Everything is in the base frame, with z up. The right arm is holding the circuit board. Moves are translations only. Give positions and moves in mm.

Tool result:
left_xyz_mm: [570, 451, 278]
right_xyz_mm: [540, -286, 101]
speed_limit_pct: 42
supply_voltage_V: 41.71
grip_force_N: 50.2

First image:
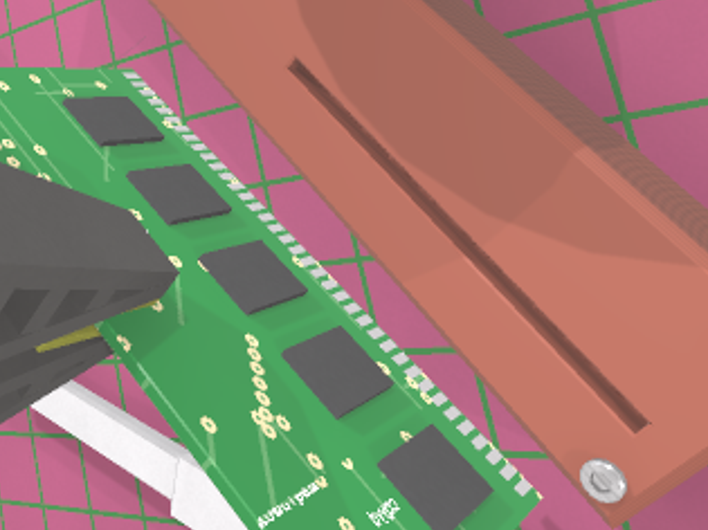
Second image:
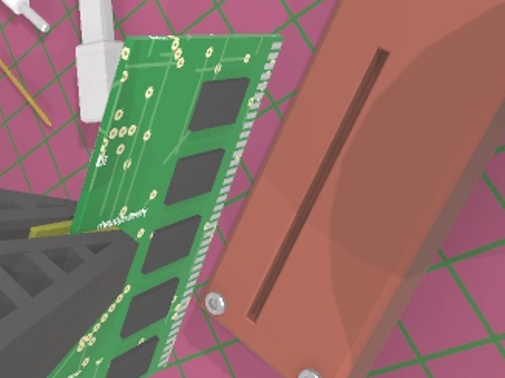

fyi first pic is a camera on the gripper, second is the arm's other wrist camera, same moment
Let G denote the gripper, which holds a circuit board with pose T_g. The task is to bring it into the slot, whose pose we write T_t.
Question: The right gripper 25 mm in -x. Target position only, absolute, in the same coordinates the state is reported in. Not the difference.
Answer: [515, -286, 101]
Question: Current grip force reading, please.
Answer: 50.2 N
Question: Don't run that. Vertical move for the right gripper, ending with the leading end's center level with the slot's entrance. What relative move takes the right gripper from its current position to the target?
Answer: [0, 0, -42]
